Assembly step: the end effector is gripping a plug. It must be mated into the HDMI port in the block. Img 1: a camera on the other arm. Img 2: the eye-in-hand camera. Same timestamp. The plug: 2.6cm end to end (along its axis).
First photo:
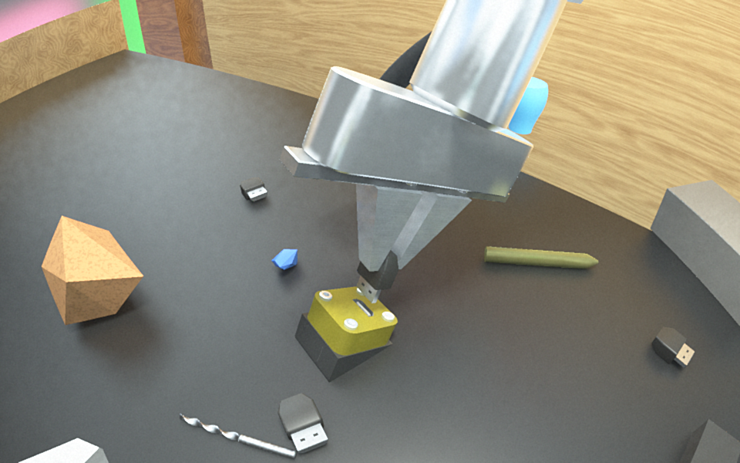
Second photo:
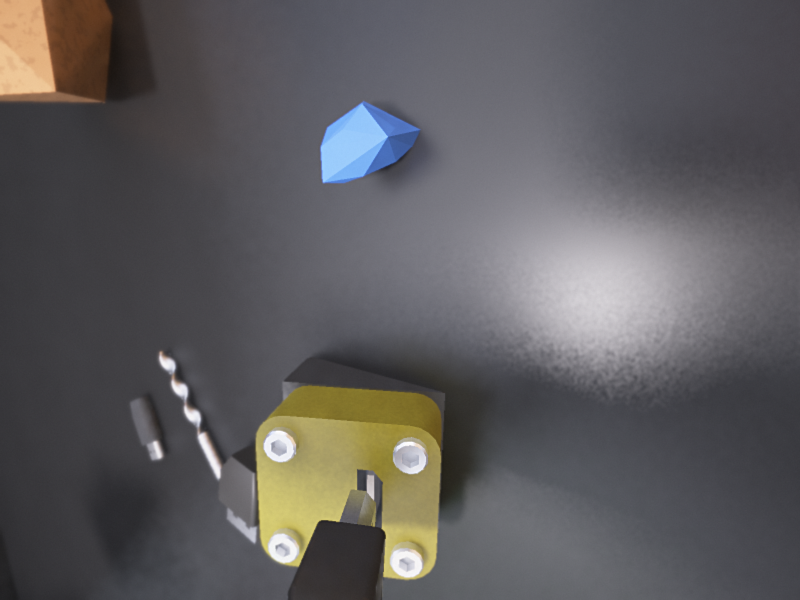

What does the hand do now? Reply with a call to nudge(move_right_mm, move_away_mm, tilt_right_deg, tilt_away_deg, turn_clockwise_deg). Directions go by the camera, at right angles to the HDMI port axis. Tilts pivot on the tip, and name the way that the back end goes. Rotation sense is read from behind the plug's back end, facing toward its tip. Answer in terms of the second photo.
nudge(0.3, 1.3, 0, 0, -2)
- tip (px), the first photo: (367, 294)
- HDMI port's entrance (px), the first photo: (364, 307)
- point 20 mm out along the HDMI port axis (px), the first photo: (377, 274)
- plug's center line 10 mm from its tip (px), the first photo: (373, 278)
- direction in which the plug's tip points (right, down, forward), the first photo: [-0.33, 0.87, 0.37]
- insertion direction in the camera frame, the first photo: [-0.33, 0.87, 0.37]
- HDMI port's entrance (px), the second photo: (369, 504)
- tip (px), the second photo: (362, 525)
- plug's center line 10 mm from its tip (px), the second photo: (348, 576)
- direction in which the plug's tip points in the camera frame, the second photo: [0.11, -0.19, 0.98]
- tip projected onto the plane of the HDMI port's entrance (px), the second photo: (370, 497)
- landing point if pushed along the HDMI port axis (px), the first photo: (362, 305)
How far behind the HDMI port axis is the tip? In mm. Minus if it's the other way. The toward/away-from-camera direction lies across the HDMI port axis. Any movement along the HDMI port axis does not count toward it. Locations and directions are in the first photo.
0.9
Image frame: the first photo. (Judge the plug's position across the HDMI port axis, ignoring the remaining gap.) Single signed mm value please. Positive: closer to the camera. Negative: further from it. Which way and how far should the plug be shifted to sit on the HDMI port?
0.9
